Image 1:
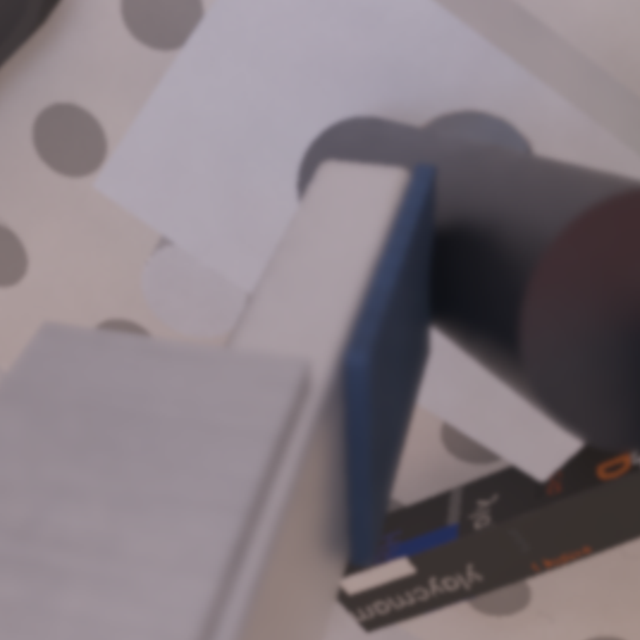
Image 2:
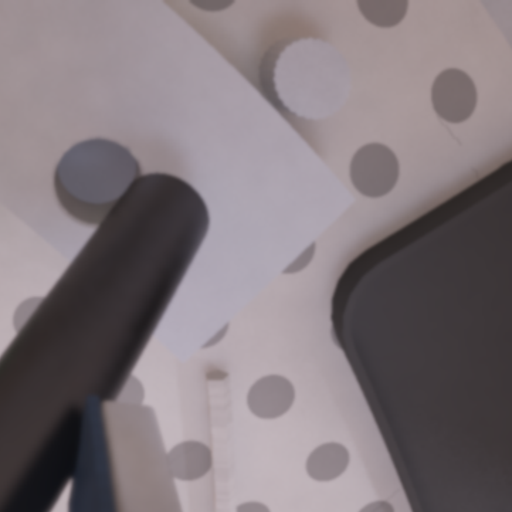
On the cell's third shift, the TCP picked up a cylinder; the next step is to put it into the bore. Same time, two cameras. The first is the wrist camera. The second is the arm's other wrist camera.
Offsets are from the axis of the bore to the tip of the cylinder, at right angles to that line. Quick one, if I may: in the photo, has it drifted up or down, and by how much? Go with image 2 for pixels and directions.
Down, 4 mm

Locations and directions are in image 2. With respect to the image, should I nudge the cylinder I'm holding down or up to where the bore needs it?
up

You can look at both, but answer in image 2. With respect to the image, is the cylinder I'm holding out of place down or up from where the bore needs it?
down

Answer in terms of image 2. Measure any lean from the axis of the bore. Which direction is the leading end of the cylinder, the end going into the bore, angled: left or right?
right

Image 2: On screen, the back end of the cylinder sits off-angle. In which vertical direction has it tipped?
Down

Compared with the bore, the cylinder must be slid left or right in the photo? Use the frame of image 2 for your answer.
Left
